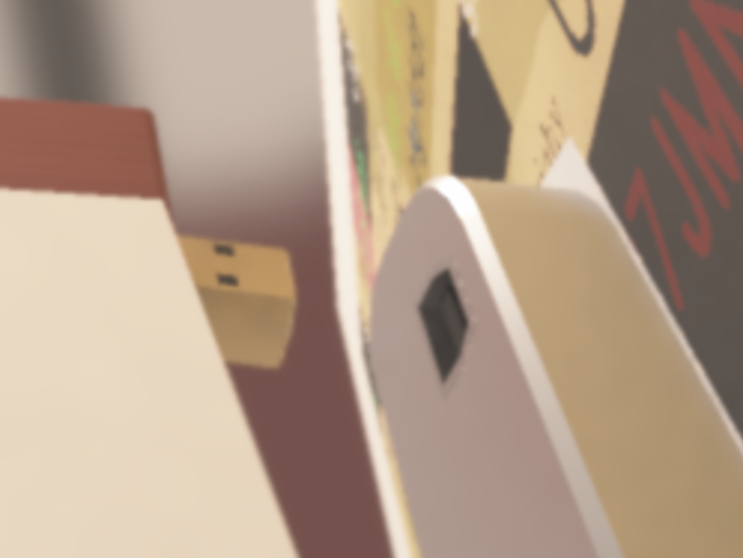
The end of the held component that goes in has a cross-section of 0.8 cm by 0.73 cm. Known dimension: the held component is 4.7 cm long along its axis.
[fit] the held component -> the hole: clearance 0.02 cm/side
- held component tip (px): [282, 303]
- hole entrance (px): [444, 320]
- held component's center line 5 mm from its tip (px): [225, 295]
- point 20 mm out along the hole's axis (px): [225, 299]
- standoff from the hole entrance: 15.6 mm
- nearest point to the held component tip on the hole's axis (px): [273, 304]
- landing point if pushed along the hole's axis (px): [458, 319]
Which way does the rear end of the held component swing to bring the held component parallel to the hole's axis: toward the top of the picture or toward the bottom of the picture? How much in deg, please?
2° down
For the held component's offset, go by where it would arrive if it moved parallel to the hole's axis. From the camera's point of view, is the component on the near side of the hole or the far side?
The near side.
